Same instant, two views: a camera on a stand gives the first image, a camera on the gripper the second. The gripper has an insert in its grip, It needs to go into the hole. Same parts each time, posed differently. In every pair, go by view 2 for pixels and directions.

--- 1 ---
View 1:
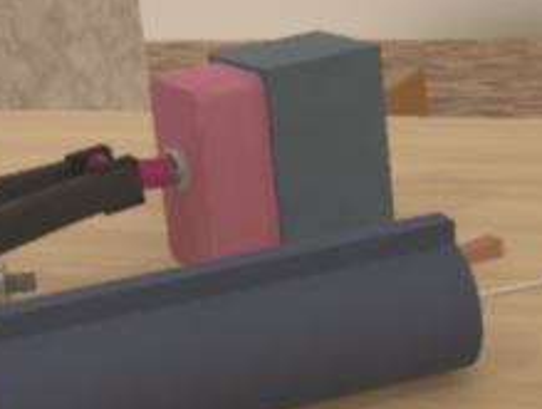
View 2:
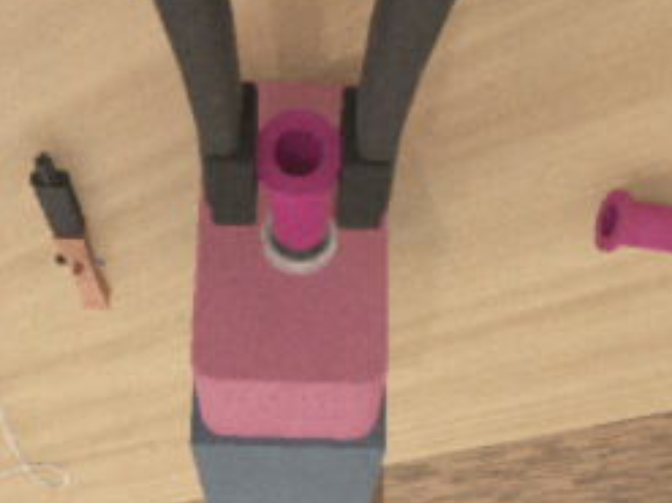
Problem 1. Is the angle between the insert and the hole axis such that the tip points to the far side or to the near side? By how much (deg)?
far side, 11 deg
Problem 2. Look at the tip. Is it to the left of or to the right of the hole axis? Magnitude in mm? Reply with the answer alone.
0.0 mm
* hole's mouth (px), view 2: (299, 232)
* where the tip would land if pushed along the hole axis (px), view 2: (299, 232)

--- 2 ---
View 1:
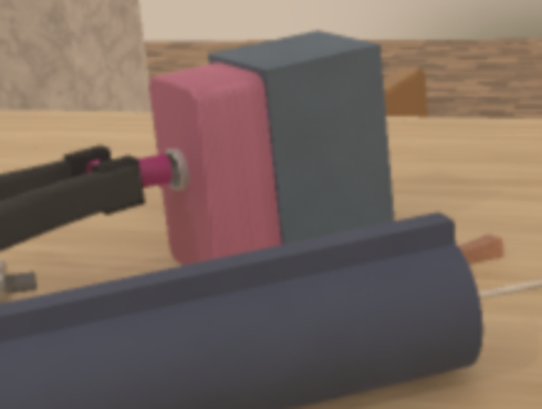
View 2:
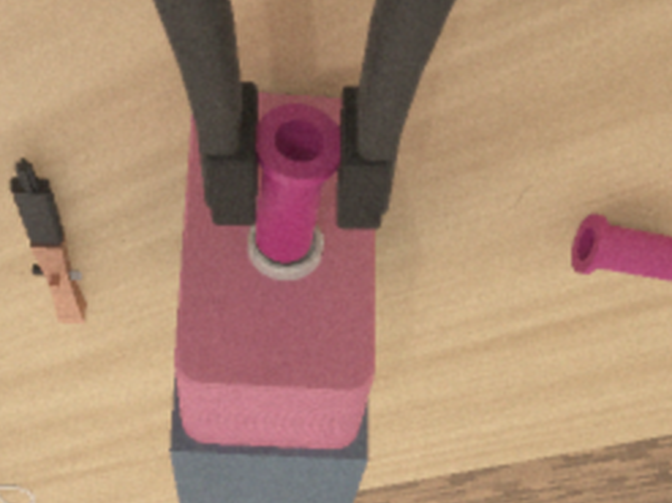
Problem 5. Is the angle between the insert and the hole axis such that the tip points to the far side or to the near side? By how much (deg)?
far side, 1 deg
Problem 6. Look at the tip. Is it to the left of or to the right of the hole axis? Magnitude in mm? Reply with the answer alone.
left, 0.5 mm
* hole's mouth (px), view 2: (285, 239)
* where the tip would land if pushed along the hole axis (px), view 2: (282, 245)

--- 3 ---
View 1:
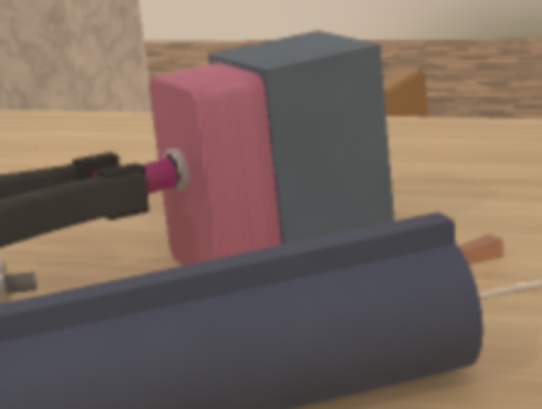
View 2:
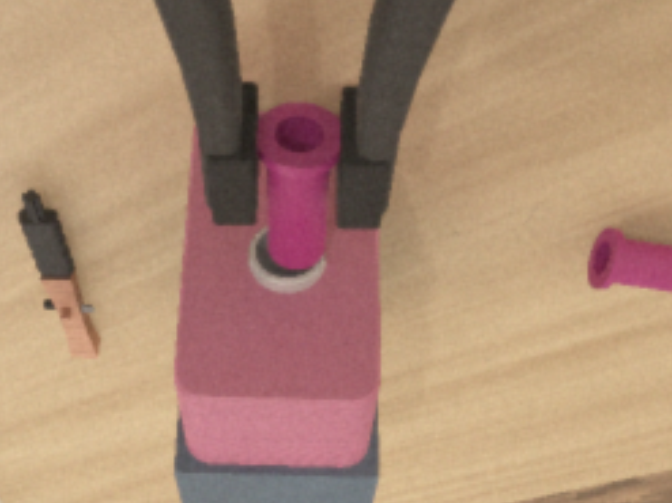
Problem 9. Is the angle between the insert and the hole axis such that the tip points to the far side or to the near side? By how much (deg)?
near side, 2 deg
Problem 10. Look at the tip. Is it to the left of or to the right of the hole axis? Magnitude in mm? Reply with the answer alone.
right, 1.7 mm
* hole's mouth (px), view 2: (287, 251)
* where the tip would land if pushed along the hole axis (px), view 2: (296, 248)

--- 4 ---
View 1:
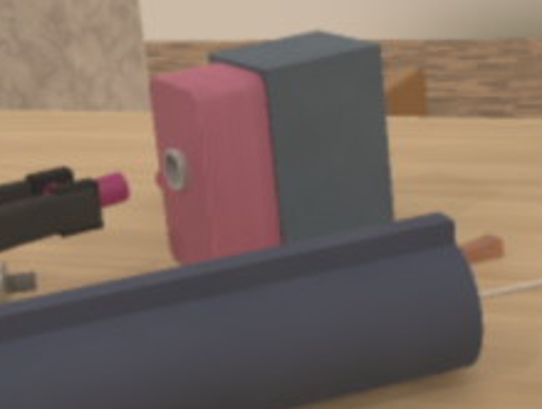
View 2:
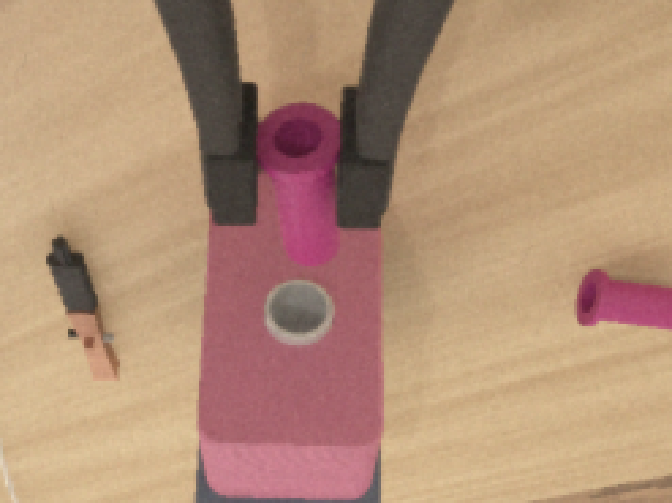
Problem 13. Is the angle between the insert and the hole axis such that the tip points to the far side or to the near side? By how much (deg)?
0 deg
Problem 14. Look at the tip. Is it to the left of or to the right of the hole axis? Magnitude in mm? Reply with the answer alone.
right, 2.1 mm
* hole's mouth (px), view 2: (298, 308)
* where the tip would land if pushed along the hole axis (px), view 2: (309, 301)

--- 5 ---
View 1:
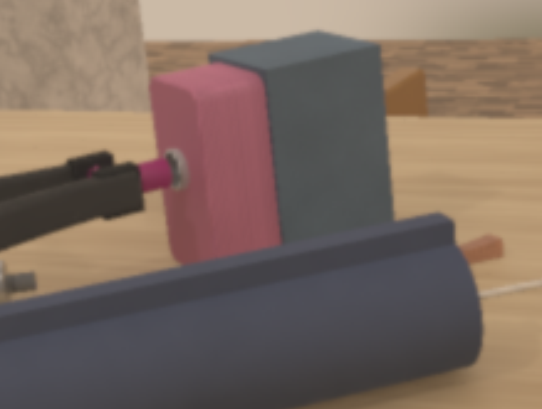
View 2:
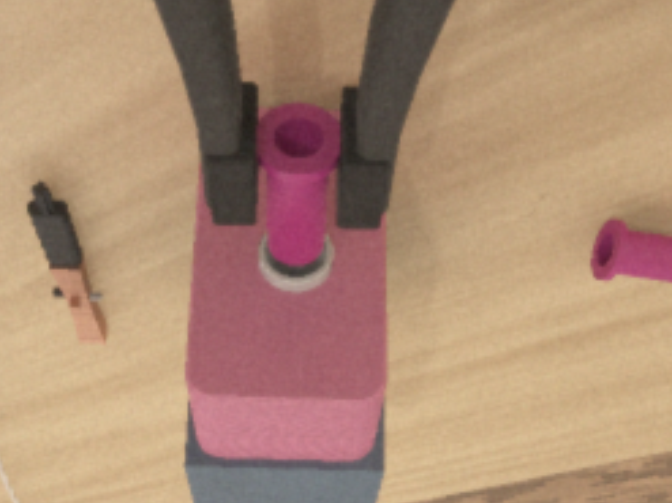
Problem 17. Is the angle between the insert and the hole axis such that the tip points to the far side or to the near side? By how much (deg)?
0 deg
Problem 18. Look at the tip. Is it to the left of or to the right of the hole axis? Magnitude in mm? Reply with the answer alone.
0.0 mm
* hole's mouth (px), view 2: (295, 250)
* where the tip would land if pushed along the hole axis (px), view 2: (295, 250)
